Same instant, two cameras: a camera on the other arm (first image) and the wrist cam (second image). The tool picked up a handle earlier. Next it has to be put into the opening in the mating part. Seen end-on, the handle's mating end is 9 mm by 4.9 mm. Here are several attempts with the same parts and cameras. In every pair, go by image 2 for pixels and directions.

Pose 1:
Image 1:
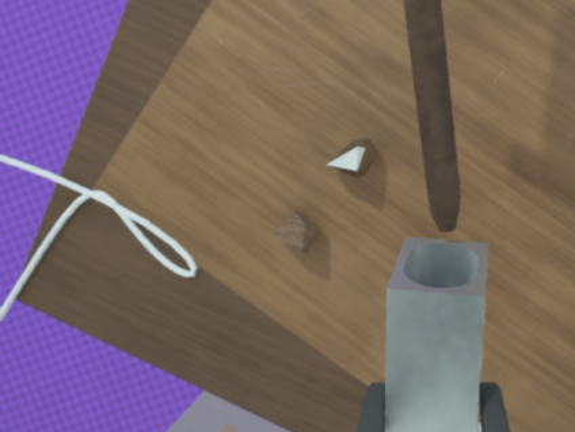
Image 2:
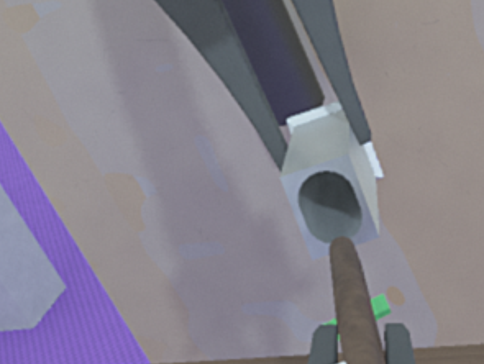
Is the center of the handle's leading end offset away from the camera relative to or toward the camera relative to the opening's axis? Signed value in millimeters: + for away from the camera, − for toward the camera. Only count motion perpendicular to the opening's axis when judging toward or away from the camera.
8.1
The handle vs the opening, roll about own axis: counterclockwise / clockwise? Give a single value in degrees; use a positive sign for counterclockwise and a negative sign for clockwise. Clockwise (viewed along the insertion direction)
1
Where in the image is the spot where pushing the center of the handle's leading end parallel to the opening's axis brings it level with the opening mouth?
(345, 247)

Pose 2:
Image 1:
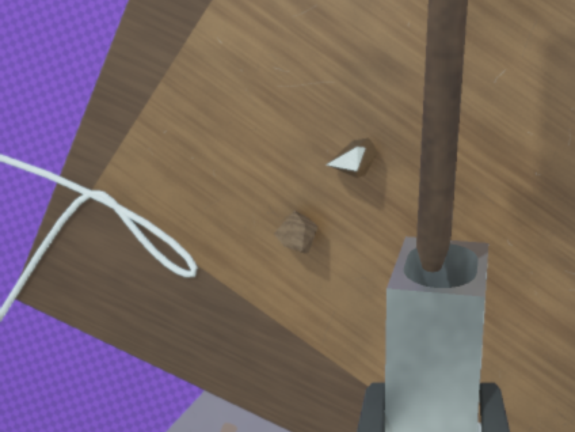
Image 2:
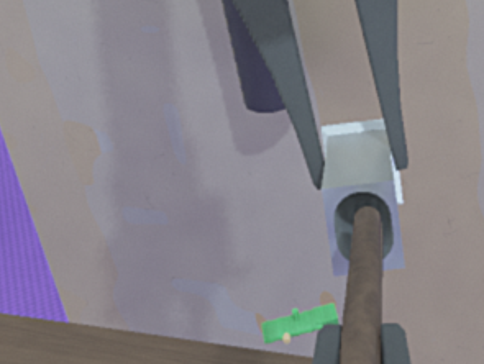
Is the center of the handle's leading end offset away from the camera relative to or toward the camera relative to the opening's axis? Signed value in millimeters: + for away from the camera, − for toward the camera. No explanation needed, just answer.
-1.6
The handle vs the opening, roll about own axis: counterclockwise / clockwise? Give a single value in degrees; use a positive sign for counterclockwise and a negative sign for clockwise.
0
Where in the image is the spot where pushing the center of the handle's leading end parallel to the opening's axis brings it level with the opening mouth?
(369, 221)

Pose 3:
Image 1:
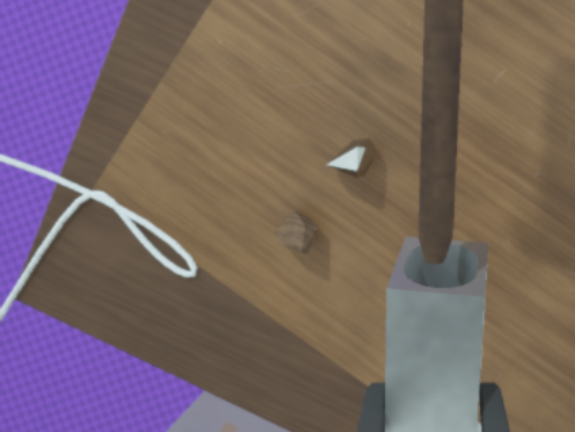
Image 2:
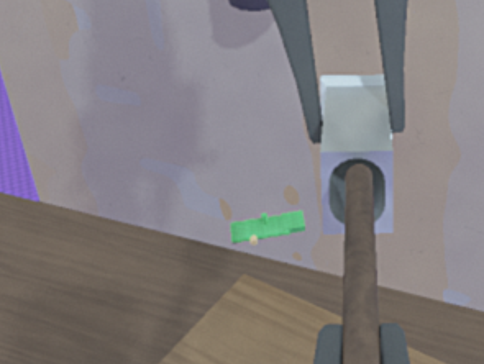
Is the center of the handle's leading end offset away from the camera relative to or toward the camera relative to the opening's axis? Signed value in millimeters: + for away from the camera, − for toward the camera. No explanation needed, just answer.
-5.8
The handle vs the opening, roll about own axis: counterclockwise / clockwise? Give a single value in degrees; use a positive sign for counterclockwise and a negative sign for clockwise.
3
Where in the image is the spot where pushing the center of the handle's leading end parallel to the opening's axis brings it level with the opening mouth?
(359, 166)

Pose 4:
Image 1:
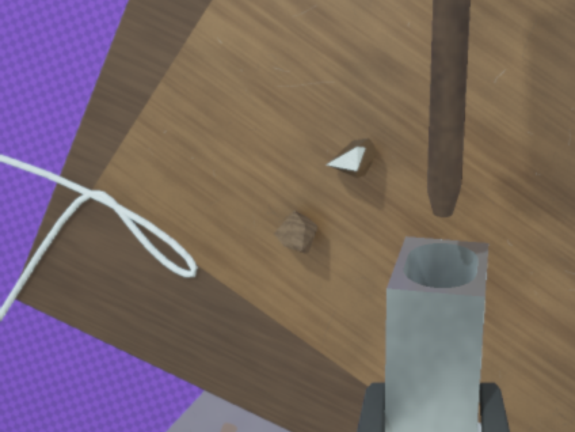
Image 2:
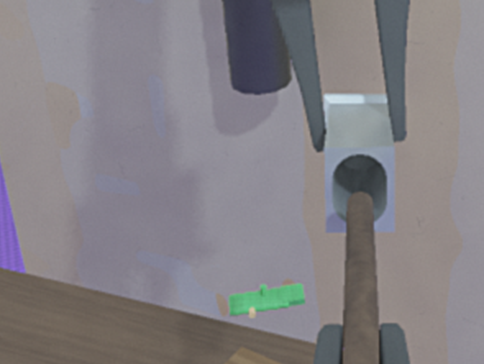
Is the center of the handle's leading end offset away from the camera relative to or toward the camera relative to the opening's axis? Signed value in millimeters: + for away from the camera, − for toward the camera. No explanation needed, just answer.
0.0
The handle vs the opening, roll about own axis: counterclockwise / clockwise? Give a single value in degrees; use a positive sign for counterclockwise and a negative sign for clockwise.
0
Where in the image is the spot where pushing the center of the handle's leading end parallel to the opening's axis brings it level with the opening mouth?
(359, 190)

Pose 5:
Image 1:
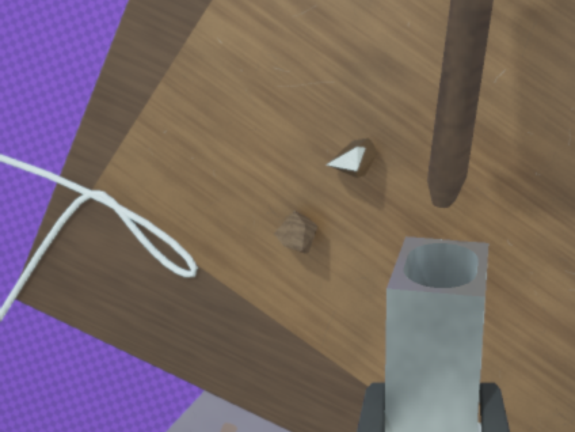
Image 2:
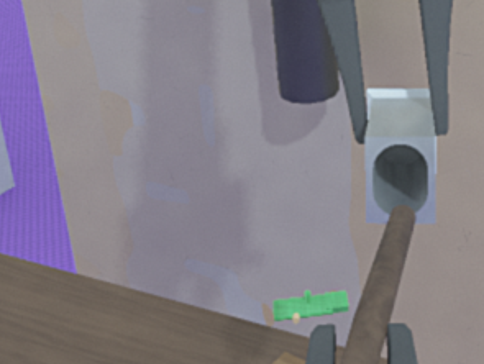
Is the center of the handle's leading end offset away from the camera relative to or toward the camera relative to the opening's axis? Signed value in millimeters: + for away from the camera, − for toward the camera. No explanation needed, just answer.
5.1
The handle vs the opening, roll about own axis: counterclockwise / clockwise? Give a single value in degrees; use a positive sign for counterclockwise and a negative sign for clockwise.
-15
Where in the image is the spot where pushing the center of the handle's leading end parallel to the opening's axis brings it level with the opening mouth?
(402, 204)

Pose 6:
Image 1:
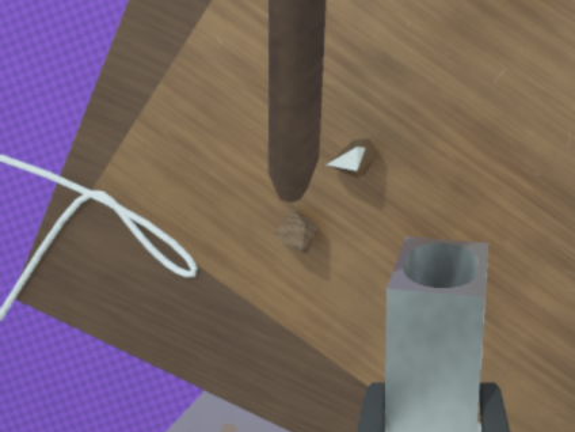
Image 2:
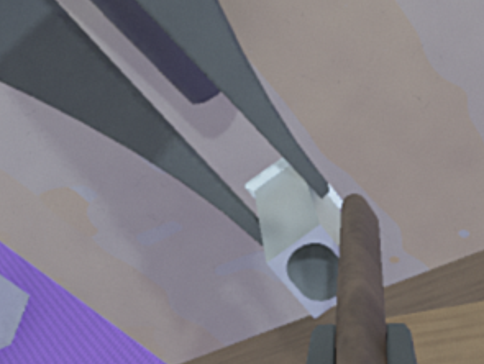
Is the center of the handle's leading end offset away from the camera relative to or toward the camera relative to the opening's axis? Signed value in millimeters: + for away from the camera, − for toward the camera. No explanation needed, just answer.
-20.8
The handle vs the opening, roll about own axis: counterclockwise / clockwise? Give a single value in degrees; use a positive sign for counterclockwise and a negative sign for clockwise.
-2
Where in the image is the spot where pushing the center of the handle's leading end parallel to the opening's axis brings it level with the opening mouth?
(344, 171)
